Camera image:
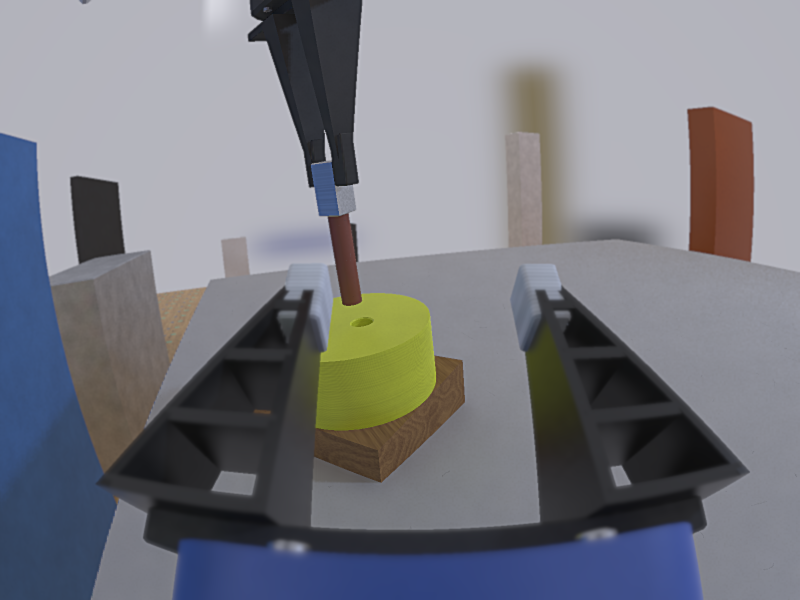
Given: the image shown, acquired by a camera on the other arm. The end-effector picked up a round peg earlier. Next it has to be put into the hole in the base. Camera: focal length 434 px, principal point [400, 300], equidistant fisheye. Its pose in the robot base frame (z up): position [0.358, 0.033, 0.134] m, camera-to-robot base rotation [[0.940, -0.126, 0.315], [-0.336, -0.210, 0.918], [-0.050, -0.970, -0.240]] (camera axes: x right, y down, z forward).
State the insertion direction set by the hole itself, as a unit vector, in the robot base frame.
[0.10, 0.08, -0.99]
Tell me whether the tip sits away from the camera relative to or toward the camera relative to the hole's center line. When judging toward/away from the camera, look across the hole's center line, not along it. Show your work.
Tip at [352, 301], hole at [361, 321]
Gap along the axis ≈ 10.6 mm
Pushed straight in, it lands at [355, 319]
Its miss has a component of 3.7 px away from the camera
Scale that way ≈ 0.66 px/mm
Offset = 3.7 / 0.66 = 5.6 mm
Answer: Away
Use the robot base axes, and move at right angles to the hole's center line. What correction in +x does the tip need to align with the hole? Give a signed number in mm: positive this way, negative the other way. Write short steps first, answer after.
Move right ≈ 3.5 mm, along [0.98, -0.20, 0.08]
Move away from the camera ≈ -5.5 mm, along [0.19, 0.98, 0.10]
x: 3.5 × 0.98 + -5.5 × 0.19 = 2.4 mm
Answer: 2.4
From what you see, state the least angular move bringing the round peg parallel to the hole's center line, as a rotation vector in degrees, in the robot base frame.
[-1, 0, 0]
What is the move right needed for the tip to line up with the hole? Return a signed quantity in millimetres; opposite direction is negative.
3.5
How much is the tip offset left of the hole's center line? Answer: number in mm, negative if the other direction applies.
3.5
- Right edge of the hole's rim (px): [372, 320]
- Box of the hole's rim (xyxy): [351, 317, 372, 326]
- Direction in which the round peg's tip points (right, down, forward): [0.12, 0.92, 0.36]
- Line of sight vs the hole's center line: 68°
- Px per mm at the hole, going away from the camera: 0.7
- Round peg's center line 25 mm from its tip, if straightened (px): [345, 258]
